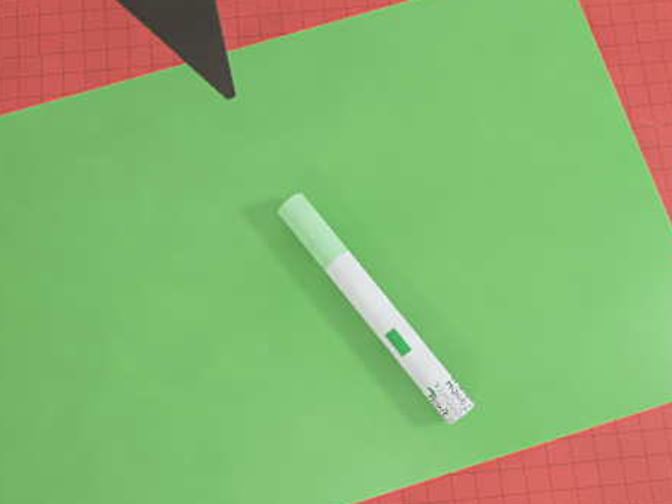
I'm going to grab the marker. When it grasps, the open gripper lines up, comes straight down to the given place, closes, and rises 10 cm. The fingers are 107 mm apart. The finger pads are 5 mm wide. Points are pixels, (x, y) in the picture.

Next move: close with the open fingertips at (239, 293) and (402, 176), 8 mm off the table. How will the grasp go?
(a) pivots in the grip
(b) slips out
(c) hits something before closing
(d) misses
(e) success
e
